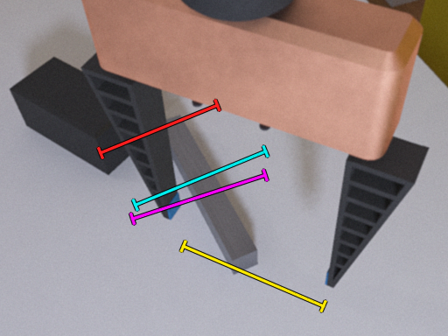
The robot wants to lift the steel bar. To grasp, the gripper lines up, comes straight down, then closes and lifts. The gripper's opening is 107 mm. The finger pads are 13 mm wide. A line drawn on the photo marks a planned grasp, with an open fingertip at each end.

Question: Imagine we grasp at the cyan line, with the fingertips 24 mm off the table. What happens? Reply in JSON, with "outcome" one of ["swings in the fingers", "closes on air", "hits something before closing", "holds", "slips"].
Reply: {"outcome": "closes on air"}
